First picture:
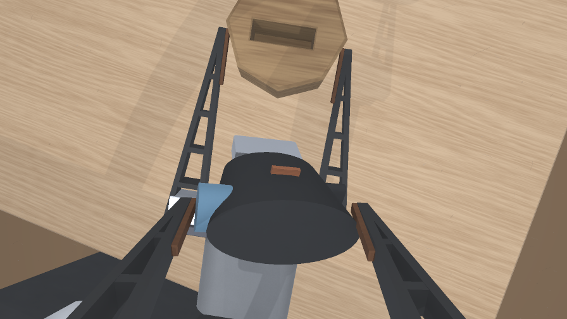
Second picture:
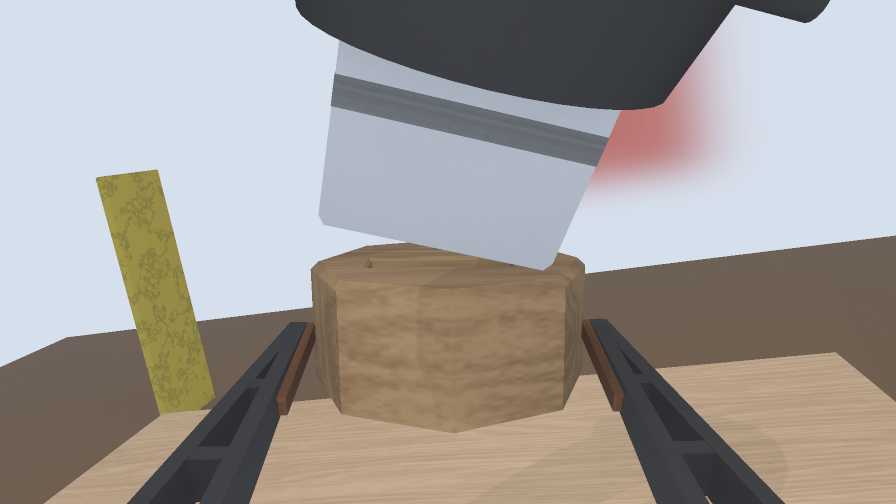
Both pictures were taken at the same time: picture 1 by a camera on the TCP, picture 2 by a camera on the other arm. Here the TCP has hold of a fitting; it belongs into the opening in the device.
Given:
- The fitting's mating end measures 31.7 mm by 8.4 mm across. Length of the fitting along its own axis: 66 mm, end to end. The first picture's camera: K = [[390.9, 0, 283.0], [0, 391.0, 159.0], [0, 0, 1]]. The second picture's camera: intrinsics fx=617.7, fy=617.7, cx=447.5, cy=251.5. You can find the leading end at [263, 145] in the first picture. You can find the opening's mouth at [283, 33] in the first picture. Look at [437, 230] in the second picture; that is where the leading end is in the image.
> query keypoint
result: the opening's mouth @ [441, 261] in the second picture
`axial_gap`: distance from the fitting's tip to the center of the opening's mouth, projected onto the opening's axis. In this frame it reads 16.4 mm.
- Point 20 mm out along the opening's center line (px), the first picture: [284, 21]
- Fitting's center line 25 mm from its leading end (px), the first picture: [270, 172]
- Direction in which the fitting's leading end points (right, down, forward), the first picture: [-0.17, -0.52, 0.84]
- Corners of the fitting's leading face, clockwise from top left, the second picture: [334, 191], [539, 234], [543, 270], [323, 224]
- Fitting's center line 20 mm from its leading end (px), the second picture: [473, 100]
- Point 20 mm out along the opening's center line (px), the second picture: [440, 178]
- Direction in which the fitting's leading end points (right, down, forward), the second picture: [-0.22, 0.75, 0.62]
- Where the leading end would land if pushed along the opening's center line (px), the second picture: [438, 343]
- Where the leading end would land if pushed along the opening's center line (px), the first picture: [264, 146]

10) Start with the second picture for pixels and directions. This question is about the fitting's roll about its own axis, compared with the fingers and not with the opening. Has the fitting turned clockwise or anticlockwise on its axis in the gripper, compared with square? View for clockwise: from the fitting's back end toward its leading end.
Clockwise

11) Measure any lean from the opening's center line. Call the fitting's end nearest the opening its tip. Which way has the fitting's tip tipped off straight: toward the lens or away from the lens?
Away from the lens, by 29.8°.

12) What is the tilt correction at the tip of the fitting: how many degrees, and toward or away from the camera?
29.8° toward the camera

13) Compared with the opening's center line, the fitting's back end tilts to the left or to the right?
Right

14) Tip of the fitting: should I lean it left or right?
Right.

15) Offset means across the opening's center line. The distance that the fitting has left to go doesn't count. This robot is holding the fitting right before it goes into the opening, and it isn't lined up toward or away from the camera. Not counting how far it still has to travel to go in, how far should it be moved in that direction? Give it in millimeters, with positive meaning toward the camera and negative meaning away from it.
-62.5 mm

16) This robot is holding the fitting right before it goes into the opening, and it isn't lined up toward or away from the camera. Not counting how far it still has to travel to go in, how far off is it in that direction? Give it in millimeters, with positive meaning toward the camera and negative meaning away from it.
+62.5 mm

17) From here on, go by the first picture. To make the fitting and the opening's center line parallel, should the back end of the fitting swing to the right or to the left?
Left

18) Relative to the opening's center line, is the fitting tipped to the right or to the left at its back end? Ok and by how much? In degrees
8.5° right
